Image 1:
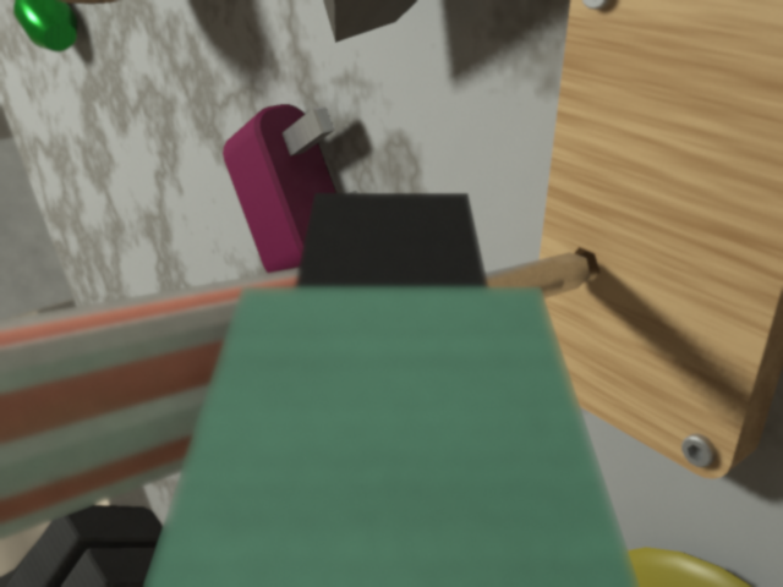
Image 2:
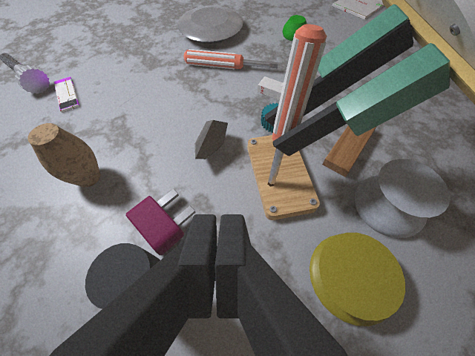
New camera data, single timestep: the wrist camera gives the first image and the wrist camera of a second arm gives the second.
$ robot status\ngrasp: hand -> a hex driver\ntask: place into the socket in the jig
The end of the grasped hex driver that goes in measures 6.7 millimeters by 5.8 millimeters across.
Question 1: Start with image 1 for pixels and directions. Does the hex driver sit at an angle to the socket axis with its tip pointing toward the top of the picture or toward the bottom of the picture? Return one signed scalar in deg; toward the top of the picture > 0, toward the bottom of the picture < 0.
-4
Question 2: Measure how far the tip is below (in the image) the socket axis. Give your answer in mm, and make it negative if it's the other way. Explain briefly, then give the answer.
Tip at (575, 269), socket at (584, 265)
Gap along the axis ≈ 2.8 mm
Pushed straight in, it lands at (584, 265)
Its miss has a component of 0.4 px toward the bottom of the picture
Scale that way ≈ 5.51 px/mm
Offset = 0.4 / 5.51 = 0.1 mm
Answer: 0.1
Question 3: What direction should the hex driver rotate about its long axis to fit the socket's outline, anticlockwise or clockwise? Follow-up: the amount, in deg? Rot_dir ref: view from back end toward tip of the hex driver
0 deg
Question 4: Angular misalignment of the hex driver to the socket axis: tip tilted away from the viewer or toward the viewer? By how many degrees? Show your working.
If it were straight, the hex driver would be seen about 42° from end-on
It's seen about 29° from end-on
Its back end leans 42 - 29 = 13° toward the viewer, so its tip points away from the viewer
Answer: 13 deg away
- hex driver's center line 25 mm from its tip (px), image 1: (498, 290)
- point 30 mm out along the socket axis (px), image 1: (467, 316)
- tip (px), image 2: (271, 181)
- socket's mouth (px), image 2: (271, 183)
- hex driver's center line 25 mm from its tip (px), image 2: (277, 160)
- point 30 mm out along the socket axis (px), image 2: (275, 163)
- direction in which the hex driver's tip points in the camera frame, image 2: [-0.08, 0.69, 0.72]
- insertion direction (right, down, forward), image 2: [0.01, 0.51, 0.86]
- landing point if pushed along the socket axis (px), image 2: (271, 183)
